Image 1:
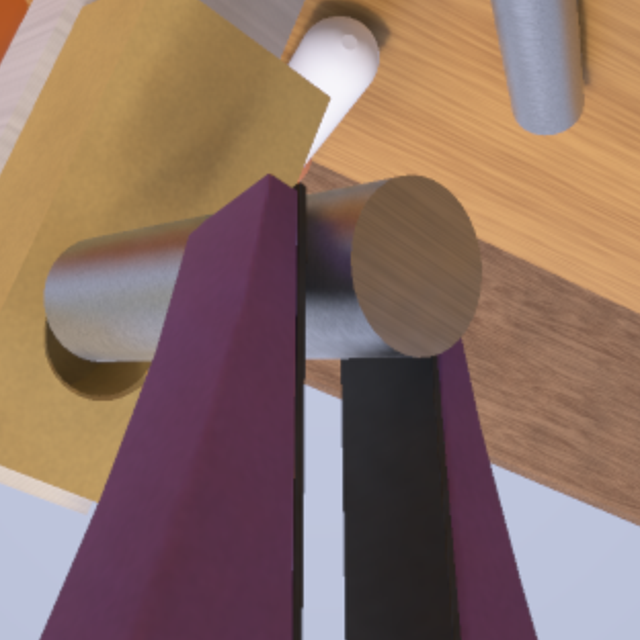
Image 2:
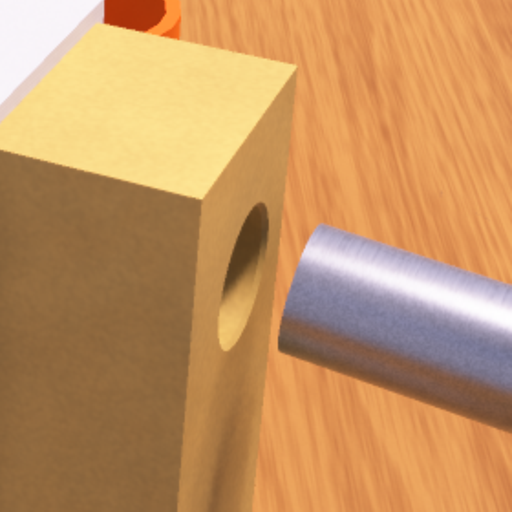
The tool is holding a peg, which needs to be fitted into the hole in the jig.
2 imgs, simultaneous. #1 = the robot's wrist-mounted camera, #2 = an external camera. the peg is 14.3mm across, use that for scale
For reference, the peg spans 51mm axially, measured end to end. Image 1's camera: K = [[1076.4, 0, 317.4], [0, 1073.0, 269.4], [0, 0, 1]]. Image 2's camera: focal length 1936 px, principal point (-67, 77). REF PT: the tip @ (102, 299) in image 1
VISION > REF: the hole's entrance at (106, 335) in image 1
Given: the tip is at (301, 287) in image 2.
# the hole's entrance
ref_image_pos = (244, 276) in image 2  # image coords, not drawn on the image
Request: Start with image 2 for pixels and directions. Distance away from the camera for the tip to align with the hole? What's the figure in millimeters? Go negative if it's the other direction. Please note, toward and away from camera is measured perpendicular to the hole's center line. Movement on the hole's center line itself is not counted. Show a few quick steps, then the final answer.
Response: Image 2: tip at (301, 287), hole at (244, 276)
Image 1: tip at (102, 299), hole at (106, 335)
Let g be the gap along the axis, d the offset away from image 2's camera, and s the offset downward in image 2
s ≈ -0.4 mm
In image 2 it looks 6.0 mm out along the axis: 0.97 g + 0.22 d = 6.0
In image 1 it looks -4.0 mm across the axis (down is positive): -0.79 d - 0.61 s = -4.0
Solving: g = 5.0 mm, d = 5.4 mm
=> -5.4

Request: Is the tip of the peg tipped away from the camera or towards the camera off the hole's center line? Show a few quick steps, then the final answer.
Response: If it were straight, the peg would be seen about 79° from end-on
It's seen about 81° from end-on
Its rear end leans 81 - 79 = 2° away from the camera, so its tip points towards the camera
=> Towards

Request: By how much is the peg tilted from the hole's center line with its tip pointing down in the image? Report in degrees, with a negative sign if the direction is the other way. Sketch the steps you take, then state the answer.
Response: Tip at (301, 287)
20 mm back along its center line: (490, 351)
If it were straight, that would be at (493, 338)
The difference has a component of 14.3 px down in the image
At about 9.91 px/mm, that's 14.3 / 9.91 = 1.4 mm
Its rear end leans asin(1.4 / 20) = 4° that way, so its tip points up in the image
=> -4
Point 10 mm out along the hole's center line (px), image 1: (146, 339)
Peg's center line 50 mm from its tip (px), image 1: (408, 266)
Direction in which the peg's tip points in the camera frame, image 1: [-0.64, 0.07, 0.77]
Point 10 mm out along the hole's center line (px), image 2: (338, 301)
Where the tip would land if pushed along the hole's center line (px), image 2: (256, 275)
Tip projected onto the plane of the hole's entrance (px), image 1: (83, 298)
